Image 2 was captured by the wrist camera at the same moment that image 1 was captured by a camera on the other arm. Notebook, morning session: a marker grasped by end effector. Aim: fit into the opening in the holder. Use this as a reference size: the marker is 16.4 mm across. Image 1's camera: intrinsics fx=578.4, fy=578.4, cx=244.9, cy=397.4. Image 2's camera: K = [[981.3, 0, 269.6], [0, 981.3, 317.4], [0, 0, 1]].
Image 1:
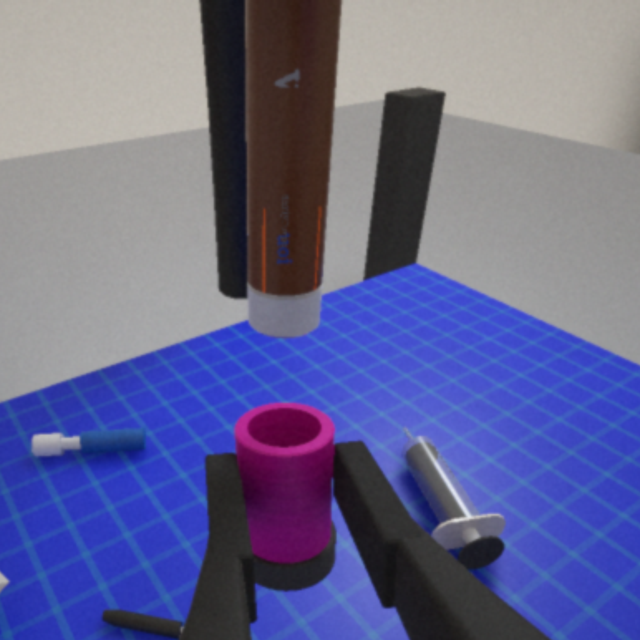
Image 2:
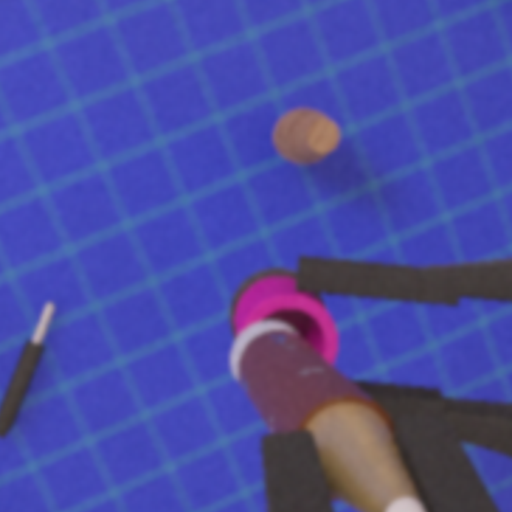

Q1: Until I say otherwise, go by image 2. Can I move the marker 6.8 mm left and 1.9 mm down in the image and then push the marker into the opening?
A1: No. That move goes the wrong way. Swing the marker's tail end 6° left, pivoting on its leading end. Move the marker 6.8 mm right and 1.9 mm down in the image. Then slide it straight in.
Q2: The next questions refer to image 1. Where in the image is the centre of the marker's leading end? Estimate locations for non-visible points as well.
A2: (283, 323)
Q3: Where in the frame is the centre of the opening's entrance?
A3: (284, 426)
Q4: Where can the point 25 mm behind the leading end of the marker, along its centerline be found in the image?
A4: (287, 214)
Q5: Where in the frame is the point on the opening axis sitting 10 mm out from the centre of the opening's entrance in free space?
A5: (283, 389)
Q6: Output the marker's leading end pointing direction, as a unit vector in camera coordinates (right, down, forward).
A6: [0.01, 0.82, 0.57]
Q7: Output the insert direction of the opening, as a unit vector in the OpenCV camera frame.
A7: [0.04, 0.87, 0.49]
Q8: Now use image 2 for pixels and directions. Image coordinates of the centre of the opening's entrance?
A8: (289, 343)
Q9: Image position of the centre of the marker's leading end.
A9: (267, 357)
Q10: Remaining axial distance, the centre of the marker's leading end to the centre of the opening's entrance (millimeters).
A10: 23.5 mm
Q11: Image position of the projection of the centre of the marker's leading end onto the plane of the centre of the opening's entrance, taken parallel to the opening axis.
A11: (261, 336)
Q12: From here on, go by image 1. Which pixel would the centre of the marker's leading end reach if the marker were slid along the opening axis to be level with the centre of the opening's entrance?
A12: (284, 411)
